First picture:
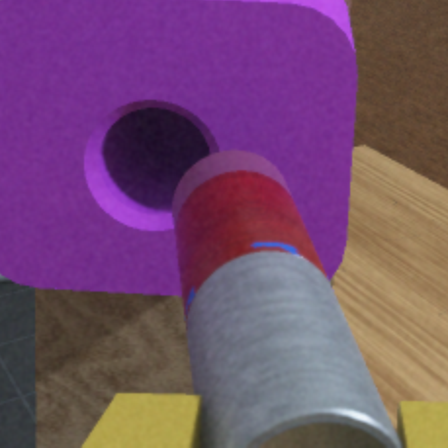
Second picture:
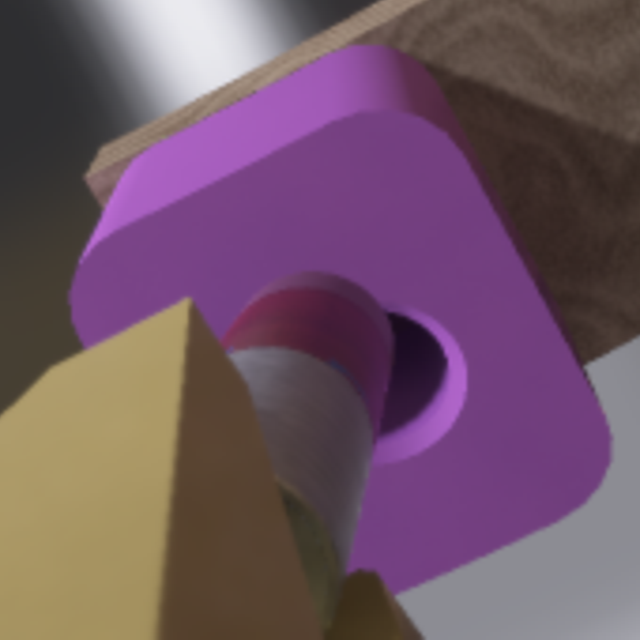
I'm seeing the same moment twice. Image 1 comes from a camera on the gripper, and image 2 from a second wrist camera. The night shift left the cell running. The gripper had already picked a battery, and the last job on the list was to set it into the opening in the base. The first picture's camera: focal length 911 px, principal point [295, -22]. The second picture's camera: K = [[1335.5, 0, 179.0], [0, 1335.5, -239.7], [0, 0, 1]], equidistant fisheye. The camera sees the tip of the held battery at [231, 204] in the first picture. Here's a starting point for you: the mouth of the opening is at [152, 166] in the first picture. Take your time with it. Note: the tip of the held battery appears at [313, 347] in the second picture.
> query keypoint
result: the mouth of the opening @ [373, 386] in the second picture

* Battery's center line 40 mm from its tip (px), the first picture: [288, 413]
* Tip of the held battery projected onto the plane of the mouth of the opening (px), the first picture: [238, 167]
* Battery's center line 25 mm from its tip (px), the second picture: [273, 435]
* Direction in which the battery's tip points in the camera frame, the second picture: [0.21, 0.17, 0.96]
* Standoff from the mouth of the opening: 11.8 mm
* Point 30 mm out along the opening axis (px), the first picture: [102, 278]
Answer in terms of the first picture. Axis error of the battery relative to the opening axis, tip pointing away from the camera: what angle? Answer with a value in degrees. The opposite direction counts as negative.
4
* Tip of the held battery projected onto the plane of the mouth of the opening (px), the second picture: [314, 297]
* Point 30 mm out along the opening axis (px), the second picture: [385, 548]
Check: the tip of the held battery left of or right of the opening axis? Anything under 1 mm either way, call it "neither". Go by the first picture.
Right
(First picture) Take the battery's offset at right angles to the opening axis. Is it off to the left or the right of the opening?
right
